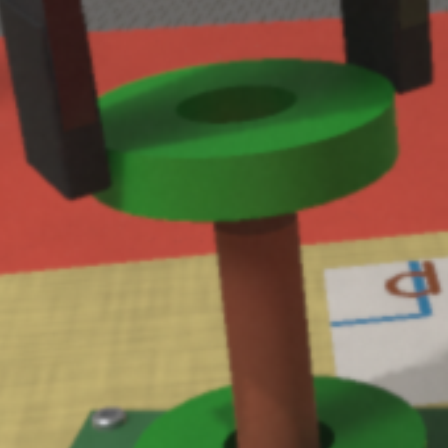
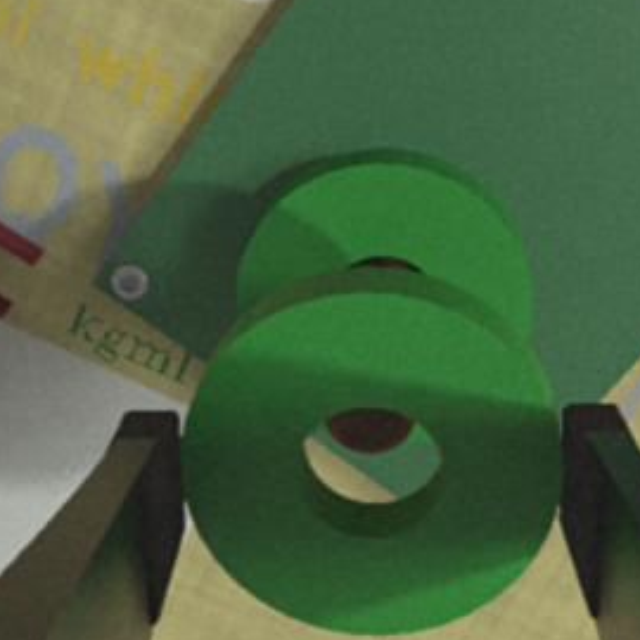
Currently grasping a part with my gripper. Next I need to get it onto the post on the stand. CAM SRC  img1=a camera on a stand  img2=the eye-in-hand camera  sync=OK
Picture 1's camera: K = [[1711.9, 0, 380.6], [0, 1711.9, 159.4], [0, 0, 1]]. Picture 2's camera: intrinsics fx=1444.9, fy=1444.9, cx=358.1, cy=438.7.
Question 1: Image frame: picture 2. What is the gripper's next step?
It's lined up and straight, so push it straight on.
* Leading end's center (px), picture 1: [242, 164]
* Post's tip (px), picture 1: [254, 208]
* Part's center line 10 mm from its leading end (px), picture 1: [236, 108]
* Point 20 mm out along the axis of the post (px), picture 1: [242, 98]
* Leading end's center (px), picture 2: [374, 440]
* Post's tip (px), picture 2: [368, 416]
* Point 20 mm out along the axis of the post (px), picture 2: [360, 476]
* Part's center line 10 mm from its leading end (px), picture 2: [370, 471]
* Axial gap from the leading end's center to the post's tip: 8.5 mm
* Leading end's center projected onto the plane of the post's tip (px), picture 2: [377, 416]
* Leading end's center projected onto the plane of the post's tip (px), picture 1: [247, 210]
